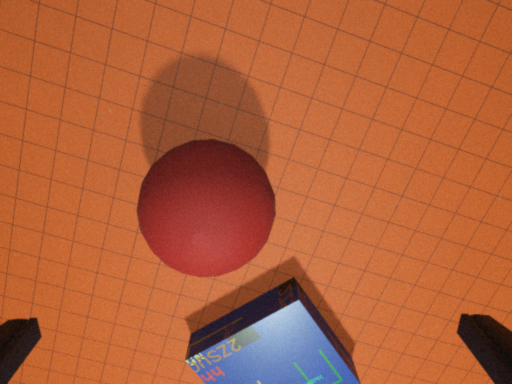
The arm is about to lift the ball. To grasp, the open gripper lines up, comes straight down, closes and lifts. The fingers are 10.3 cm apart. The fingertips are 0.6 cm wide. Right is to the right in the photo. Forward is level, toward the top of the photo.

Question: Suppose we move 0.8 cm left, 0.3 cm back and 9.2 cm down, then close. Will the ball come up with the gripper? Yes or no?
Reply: Yes

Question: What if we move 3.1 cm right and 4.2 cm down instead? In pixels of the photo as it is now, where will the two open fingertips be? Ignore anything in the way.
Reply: [191, 242] and [481, 241]

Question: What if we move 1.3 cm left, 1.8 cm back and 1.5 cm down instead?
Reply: [34, 342] and [377, 338]

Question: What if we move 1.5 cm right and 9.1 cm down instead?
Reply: [174, 193] and [389, 193]
